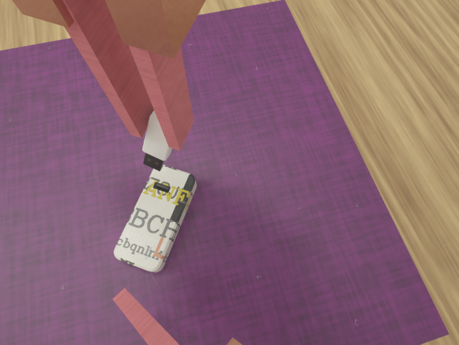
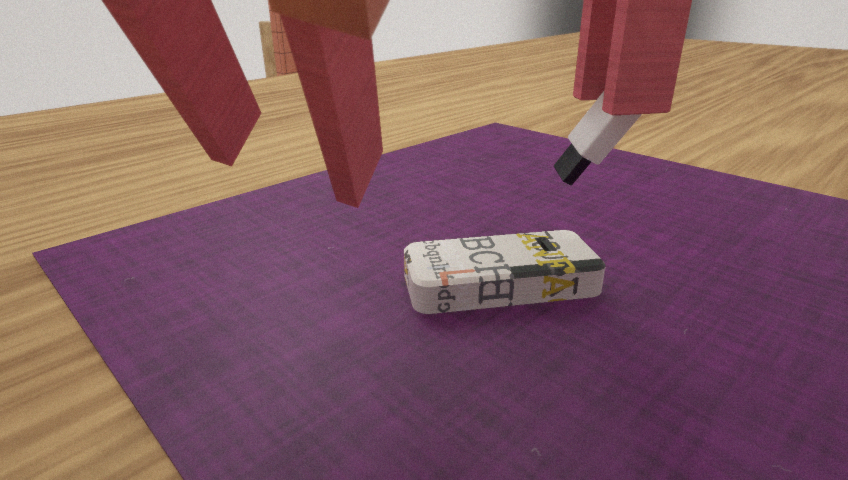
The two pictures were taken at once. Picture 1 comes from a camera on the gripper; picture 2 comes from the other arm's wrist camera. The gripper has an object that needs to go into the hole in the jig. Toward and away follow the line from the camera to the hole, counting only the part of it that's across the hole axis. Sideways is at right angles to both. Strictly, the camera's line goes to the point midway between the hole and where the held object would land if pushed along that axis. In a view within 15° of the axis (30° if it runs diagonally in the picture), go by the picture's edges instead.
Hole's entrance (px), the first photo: [161, 187]
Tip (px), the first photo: [152, 165]
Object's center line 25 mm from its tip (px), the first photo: [160, 136]
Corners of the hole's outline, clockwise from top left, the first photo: [155, 181], [171, 186], [168, 193], [152, 187]
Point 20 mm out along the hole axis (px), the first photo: [155, 177]
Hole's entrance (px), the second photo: [545, 244]
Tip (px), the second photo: [561, 175]
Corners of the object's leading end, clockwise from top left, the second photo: [552, 165], [561, 170], [571, 186], [562, 181]
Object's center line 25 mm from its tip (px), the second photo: [606, 122]
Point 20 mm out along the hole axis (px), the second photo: [550, 197]
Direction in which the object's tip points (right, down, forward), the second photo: [-0.51, 0.72, 0.47]
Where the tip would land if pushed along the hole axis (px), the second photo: [554, 240]
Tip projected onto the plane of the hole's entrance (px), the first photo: [161, 180]
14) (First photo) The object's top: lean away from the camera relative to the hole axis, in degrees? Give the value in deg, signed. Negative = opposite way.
+10
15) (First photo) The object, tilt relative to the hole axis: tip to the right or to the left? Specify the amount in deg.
Left, 31°
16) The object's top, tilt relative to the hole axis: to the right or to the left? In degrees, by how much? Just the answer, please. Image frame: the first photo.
Right, 31°
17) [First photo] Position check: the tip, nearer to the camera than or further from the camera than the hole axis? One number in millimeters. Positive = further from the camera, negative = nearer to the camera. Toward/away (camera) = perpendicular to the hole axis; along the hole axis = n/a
+4.9
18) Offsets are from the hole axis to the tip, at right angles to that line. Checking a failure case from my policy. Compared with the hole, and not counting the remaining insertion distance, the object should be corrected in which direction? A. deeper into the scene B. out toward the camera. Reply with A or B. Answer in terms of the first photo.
B
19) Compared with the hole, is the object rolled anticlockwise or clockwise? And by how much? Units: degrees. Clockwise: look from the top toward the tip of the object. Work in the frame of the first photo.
0°
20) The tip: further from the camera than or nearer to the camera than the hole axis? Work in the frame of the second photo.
Further
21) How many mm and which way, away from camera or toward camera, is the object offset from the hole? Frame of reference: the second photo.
4.3 mm away from the camera.
